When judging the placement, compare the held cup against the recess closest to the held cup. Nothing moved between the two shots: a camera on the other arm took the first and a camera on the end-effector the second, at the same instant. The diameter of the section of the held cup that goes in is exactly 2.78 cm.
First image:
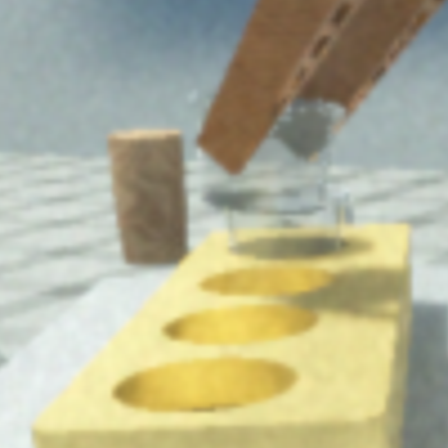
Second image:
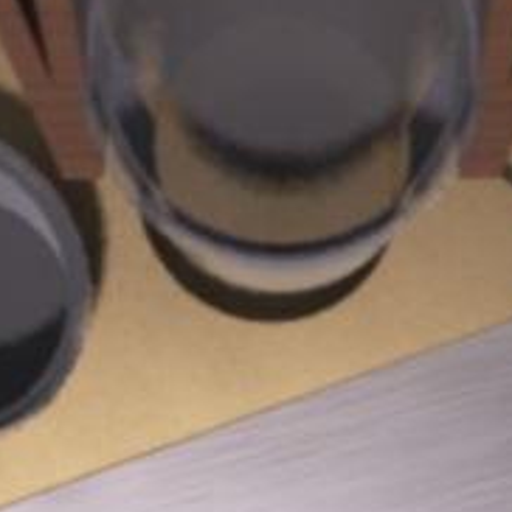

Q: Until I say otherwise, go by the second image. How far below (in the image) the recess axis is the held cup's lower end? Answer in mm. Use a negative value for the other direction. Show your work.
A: Bottom at (282, 152), recess at (270, 183)
Gap along the axis ≈ 17.8 mm
Pushed straight in, it lands at (272, 184)
Its miss has a component of 0.7 px toward the bottom of the picture
Scale that way ≈ 9.09 px/mm
Offset = 0.7 / 9.09 = 0.1 mm
Answer: 0.1
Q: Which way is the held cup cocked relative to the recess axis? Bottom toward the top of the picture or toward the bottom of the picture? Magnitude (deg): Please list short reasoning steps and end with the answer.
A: Bottom at (282, 152)
20 mm back along its center line: (282, 71)
If it were straight, that would be at (298, 102)
The difference has a component of 31.6 px toward the top of the picture
At about 12.66 px/mm, that's 31.6 / 12.66 = 2.5 mm
Its top leans asin(2.5 / 20) = 7° that way, so its bottom points toward the bottom of the picture
Answer: 7° down
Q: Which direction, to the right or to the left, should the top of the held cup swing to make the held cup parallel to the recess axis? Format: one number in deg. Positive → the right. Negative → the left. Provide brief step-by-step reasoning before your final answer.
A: Bottom at (282, 152)
20 mm back along its center line: (282, 71)
If it were straight, that would be at (298, 102)
The difference has a component of 15.5 px to the left
At about 11.67 px/mm, that's 15.5 / 11.67 = 1.3 mm
Its top leans asin(1.3 / 20) = 4° that way, so its bottom points to the right
Answer: 4
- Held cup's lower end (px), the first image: (261, 203)
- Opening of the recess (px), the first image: (267, 280)
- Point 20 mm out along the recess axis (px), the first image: (261, 193)
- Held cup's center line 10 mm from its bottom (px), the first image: (264, 159)
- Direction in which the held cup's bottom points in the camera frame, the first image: [-0.11, 0.97, 0.22]
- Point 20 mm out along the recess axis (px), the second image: (281, 146)
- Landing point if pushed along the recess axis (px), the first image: (266, 280)
